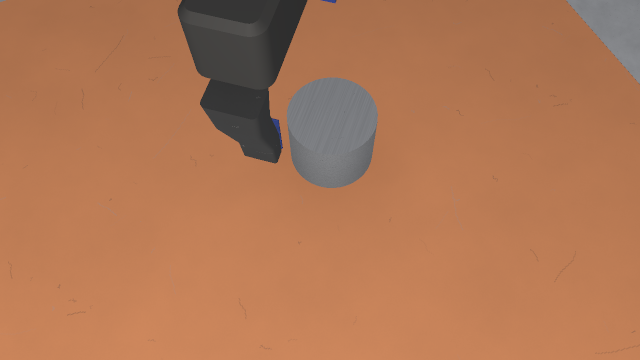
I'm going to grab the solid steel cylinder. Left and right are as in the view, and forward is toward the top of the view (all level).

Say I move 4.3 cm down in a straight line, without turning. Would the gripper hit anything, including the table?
No.
